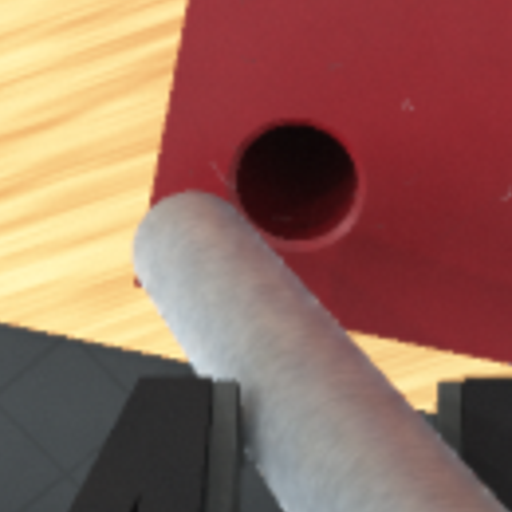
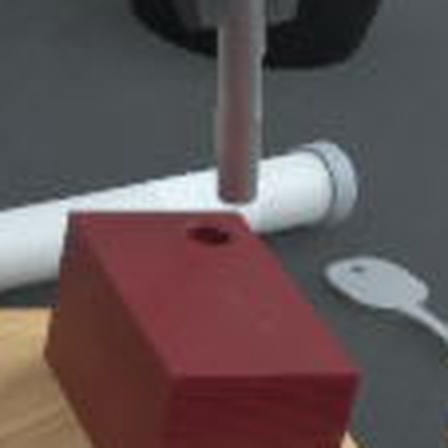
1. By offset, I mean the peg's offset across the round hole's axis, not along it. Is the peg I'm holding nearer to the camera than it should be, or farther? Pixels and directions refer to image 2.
It's farther than it should be.
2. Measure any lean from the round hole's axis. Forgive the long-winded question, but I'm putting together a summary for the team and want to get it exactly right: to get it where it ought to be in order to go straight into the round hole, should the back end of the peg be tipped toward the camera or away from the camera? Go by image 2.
Away
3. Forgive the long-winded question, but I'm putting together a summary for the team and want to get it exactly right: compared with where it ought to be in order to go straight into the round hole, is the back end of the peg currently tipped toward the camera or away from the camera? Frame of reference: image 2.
Toward
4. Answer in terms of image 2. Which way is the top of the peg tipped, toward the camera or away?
toward
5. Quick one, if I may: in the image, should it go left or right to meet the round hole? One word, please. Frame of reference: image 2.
left
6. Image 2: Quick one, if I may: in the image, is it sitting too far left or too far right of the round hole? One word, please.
right
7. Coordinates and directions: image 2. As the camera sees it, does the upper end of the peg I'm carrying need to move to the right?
Yes
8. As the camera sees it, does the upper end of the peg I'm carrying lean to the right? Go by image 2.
No
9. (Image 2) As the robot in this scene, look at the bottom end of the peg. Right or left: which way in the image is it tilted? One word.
right
